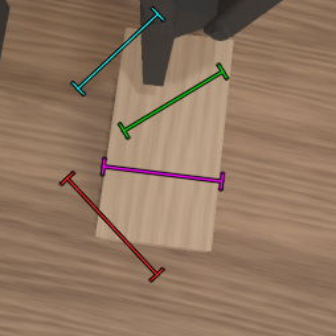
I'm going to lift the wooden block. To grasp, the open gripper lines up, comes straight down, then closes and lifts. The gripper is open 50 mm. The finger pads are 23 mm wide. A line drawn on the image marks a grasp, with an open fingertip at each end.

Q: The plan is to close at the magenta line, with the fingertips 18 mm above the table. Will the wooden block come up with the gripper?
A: Yes.
